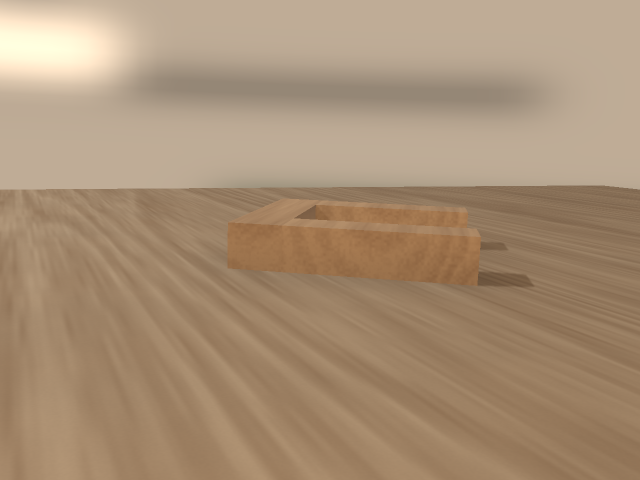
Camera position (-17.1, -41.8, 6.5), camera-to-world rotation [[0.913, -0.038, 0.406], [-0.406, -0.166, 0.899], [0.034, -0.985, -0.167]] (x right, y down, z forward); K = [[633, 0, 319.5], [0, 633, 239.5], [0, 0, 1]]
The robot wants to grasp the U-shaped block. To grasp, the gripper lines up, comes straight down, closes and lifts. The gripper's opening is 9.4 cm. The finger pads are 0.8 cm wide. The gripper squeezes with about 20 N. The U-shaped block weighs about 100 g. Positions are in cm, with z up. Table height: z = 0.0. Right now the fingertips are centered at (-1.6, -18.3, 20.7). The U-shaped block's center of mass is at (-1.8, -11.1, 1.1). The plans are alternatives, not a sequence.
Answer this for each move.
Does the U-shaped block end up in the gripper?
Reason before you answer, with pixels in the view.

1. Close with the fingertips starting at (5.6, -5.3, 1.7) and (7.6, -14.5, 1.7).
Open fingertips: (404, 207) and (522, 226)
Their height above the table: 1.7 cm
Way in: clear.
The fingers overlap it by 0.5 cm from their tips.
They meet a corner or a slope.
That's too steep for friction to hold.
Answer: No.

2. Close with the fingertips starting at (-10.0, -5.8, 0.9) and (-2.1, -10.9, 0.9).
Open fingertips: (173, 226) and (337, 235)
Their height above the table: 0.9 cm
Way in: clear.
The fingers overlap it by 1.3 cm from their tips.
Width at the pads: 2.5 cm
Once gripped, the pads press on it head-on.
Weight: about 100 g
Center of mass: (344, 232), 3.6 cm horizontally from the middle of where it's gripped
The pads can hold that.
Answer: Yes.

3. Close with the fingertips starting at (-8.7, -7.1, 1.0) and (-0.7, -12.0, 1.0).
Open fingertips: (201, 227) and (369, 237)
Their height above the table: 1.0 cm
Way in: clear.
The fingers overlap it by 1.2 cm from their tips.
Width at the pads: 2.5 cm
Once gripped, the pads press on it head-on.
Weight: about 100 g
Center of mass: (344, 232), 3.7 cm horizontally from the middle of where it's gripped
The pads can hold that.
Answer: Yes.

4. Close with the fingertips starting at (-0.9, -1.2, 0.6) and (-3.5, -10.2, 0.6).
Open fingertips: (292, 217) and (308, 240)
Their height above the table: 0.6 cm
Way in: a finger hits the U-shaped block at (304, 212).
Answer: No.

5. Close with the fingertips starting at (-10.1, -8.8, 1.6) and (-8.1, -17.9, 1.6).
Open fingertips: (182, 222) and (280, 252)
Their height above the table: 1.6 cm
Way in: clear.
The fingers overlap it by 0.6 cm from their tips.
They meet a corner or a slope.
That's too steep for friction to hold.
Answer: No.

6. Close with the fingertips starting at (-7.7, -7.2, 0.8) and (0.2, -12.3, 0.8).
Open fingertips: (219, 230) and (386, 240)
Their height above the table: 0.8 cm
Way in: clear.
The fingers overlap it by 1.4 cm from their tips.
Width at the pads: 2.5 cm
Once gripped, the pads press on it head-on.
Weight: about 100 g
Center of mass: (344, 232), 3.6 cm horizontally from the middle of where it's gripped
The pads can hold that.
Answer: Yes.
